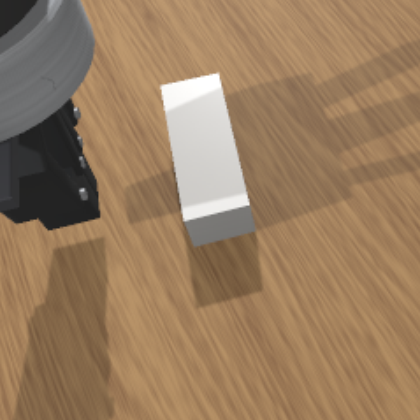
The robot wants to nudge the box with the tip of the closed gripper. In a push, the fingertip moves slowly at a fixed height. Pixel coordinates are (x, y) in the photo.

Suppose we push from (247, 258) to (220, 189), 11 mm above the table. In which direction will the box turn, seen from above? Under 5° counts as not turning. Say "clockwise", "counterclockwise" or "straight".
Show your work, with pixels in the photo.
In the photo, it goes mostly up.
The center of mass is at (206, 156).
The push's line passes through the center of mass.
Pushing up, through the center of mass, slides it with almost no turn.
Answer: straight
